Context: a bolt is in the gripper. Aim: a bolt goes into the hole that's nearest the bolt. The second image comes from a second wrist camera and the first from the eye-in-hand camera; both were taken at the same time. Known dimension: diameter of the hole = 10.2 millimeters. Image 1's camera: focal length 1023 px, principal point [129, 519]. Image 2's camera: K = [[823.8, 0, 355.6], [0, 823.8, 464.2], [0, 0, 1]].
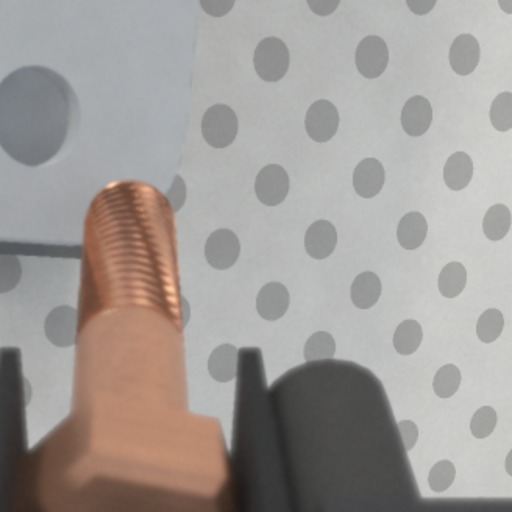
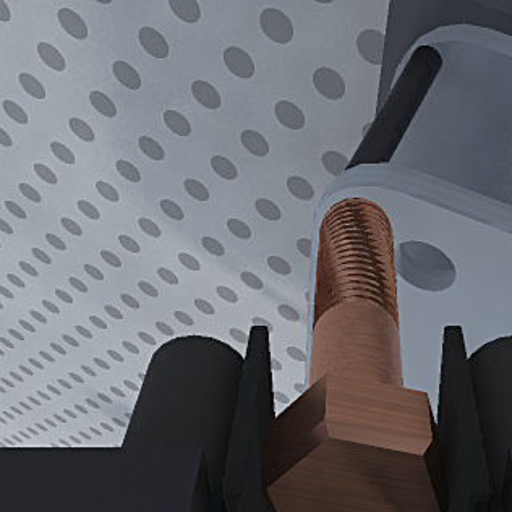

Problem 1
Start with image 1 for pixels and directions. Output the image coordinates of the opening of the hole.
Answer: [36, 117]
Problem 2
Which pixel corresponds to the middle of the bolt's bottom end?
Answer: [129, 221]
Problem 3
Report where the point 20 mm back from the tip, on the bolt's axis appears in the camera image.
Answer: [129, 314]
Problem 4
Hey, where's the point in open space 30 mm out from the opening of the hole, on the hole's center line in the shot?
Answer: [148, 99]
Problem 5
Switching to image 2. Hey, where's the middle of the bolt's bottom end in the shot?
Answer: [356, 231]
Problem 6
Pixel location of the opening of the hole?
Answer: [423, 266]
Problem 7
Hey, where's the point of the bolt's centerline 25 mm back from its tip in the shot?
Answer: [355, 329]
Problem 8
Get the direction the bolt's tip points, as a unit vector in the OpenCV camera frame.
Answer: [0.00, -0.65, 0.76]
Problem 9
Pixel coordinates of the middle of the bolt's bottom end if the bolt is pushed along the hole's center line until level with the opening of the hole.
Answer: [374, 197]
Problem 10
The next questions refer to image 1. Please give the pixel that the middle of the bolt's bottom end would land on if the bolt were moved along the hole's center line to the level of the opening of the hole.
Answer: [107, 219]
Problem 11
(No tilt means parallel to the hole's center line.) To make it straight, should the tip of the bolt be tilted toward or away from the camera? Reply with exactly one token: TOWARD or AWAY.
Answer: TOWARD
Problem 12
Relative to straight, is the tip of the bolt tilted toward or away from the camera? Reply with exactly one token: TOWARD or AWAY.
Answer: AWAY
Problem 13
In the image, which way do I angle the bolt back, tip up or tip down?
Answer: Tip down
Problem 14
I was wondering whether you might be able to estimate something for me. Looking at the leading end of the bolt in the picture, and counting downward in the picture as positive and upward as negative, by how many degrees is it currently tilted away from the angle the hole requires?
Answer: -22°
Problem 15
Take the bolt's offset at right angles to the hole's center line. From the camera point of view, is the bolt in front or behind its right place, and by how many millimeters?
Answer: Behind, 8.0 mm
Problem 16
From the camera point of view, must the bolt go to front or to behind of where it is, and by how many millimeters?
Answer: To front, 8.0 mm
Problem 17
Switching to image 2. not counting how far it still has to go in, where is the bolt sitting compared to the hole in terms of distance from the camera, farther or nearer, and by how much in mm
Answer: nearer, 8.0 mm
